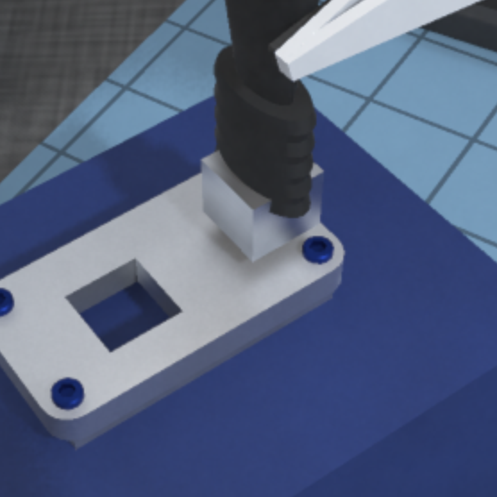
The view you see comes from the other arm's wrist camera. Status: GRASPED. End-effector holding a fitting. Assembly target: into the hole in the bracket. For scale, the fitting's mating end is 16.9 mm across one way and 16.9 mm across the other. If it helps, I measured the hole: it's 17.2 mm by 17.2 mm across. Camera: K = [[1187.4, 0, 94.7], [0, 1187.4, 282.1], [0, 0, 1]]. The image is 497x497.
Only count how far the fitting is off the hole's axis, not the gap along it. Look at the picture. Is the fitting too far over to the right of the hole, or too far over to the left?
right
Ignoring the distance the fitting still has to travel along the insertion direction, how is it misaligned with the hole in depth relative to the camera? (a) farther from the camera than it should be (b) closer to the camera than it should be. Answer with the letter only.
a
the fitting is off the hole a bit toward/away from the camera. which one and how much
away, 18 mm
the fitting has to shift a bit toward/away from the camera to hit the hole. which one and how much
toward, 18 mm
